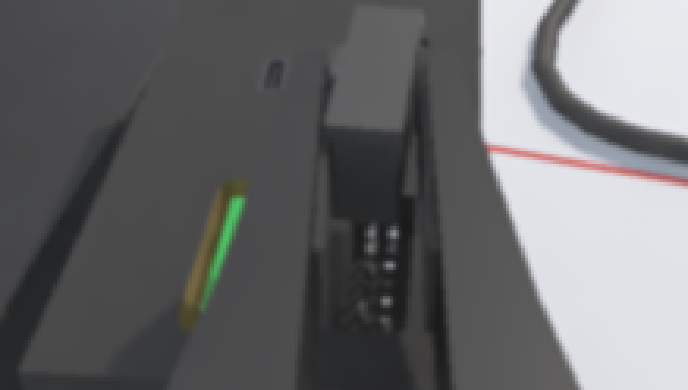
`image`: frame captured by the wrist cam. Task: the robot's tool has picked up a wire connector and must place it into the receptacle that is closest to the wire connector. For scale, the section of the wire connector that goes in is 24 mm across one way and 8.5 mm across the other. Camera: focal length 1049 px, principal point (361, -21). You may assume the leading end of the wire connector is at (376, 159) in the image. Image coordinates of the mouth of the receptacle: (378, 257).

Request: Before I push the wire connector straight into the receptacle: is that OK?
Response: No. Roll the wire connector 2.6° counterclockwise, as seen from its back end. Move the wire connector 6 mm toward the camera. Then guide it straight in.
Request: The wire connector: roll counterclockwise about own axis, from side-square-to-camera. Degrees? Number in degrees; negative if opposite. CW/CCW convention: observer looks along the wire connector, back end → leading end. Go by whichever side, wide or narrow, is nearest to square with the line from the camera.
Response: -7.4
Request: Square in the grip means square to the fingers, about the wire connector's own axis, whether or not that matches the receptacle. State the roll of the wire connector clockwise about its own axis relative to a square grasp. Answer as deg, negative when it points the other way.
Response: 7.5
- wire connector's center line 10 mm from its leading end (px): (376, 99)
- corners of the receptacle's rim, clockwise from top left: (354, 192), (417, 194), (406, 333), (333, 329)
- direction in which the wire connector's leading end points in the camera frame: [0.00, 0.85, 0.52]
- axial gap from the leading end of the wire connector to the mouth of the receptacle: 12 mm
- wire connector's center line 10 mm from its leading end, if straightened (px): (374, 98)
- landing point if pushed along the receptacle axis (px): (379, 225)
